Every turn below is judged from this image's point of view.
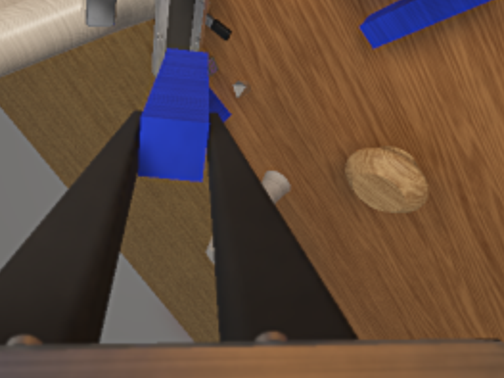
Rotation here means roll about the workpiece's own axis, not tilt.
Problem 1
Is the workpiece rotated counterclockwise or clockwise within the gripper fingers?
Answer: clockwise
